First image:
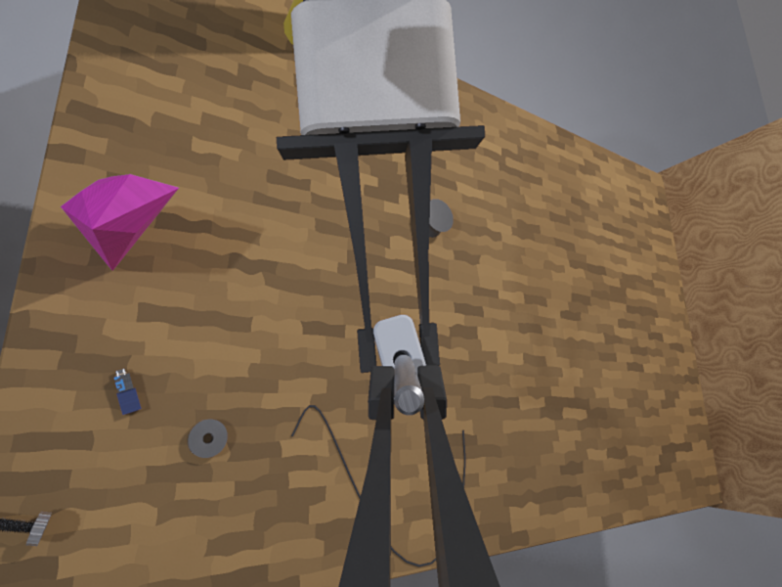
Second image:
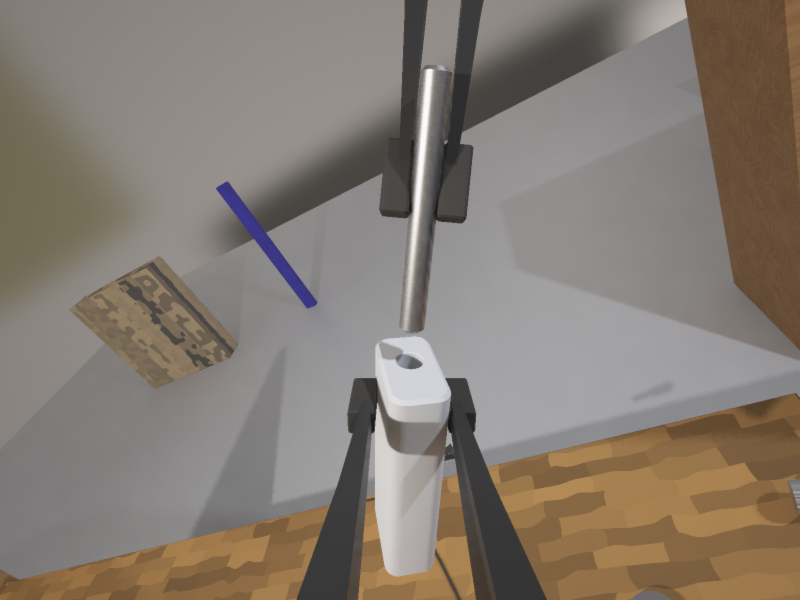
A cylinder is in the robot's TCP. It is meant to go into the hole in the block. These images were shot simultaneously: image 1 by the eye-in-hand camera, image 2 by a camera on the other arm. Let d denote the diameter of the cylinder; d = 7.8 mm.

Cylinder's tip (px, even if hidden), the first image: (403, 364)
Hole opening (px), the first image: (402, 359)
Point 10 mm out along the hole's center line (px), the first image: (403, 359)
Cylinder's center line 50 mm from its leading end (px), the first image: (407, 385)
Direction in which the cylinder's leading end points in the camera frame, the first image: [0.01, 0.03, 1.00]
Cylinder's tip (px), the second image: (411, 329)
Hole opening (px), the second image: (409, 360)
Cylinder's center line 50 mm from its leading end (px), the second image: (428, 157)
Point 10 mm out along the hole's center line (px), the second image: (411, 332)
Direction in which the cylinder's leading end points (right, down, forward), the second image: [-0.08, 0.93, 0.36]
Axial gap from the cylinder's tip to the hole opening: 10.0 mm
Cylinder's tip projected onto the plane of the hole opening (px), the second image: (410, 357)
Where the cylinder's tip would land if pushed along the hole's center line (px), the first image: (402, 363)

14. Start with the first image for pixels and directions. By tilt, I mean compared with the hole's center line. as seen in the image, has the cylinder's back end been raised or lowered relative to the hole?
it's been lowered.

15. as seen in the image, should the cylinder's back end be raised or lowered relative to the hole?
it should be raised.

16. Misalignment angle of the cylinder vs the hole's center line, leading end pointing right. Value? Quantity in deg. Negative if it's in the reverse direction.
2.3
